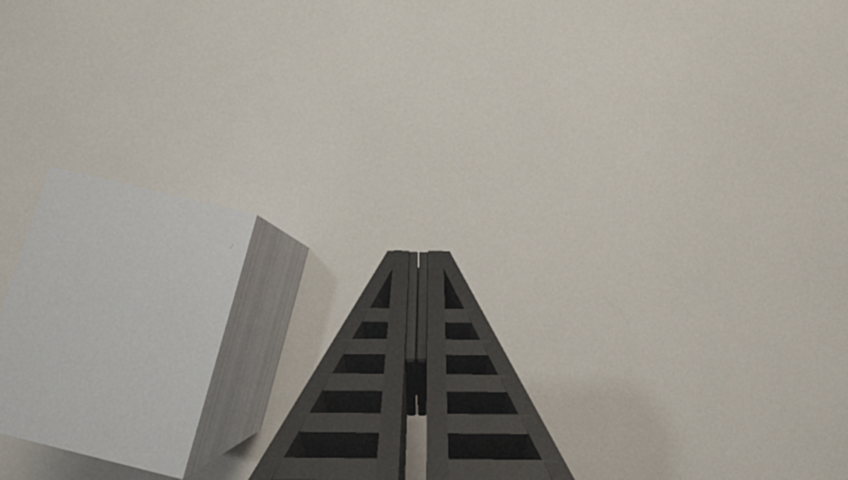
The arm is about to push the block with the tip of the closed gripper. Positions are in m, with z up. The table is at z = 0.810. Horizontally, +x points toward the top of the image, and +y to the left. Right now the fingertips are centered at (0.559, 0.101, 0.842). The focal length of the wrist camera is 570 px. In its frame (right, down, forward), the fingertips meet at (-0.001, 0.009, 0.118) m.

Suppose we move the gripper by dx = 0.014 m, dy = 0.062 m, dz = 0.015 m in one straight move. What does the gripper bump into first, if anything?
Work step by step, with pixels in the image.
Path of the gripper's tip: (418, 281) to (84, 199)
Height above the table: 0.032 m to 0.047 m
After 0.024 m, a finger hits the block at (199, 414).
Answer: The block

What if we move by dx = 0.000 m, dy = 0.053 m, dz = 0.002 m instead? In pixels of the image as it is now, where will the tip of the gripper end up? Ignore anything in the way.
(159, 280)

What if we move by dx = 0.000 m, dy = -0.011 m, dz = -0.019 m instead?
(467, 286)

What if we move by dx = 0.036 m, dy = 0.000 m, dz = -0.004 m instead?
(419, 119)

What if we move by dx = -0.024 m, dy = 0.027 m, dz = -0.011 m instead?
(297, 394)
